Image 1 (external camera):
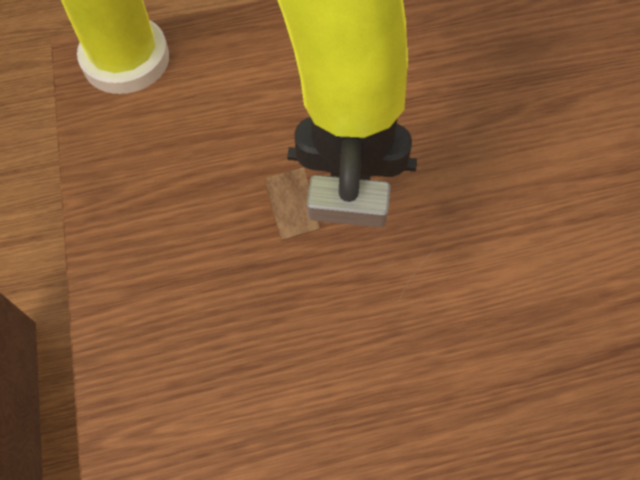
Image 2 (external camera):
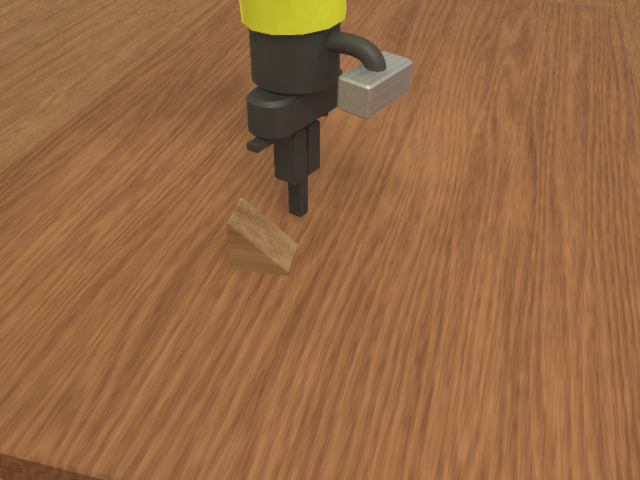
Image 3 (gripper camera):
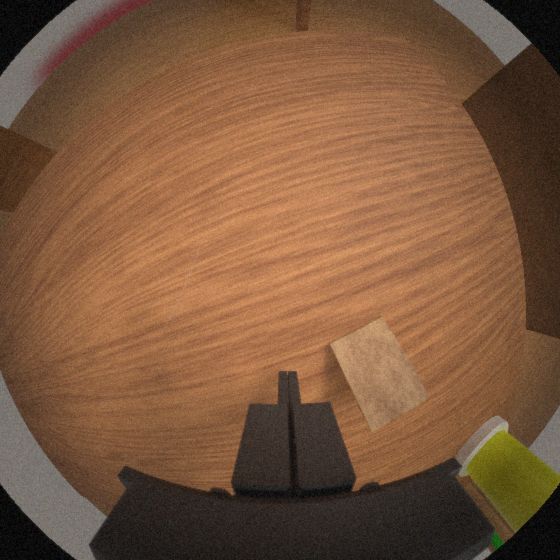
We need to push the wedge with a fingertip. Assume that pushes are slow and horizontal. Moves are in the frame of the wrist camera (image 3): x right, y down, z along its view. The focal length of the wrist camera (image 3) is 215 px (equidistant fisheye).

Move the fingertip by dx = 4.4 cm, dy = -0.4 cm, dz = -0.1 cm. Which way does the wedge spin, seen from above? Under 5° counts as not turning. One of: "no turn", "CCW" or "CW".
CW

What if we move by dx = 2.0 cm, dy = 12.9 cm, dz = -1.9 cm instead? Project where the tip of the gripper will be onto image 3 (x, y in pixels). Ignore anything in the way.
(311, 515)

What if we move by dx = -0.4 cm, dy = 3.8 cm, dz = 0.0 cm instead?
(281, 429)

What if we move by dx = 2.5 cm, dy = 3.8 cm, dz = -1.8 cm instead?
(331, 444)

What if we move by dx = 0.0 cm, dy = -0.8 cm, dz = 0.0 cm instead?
(287, 366)
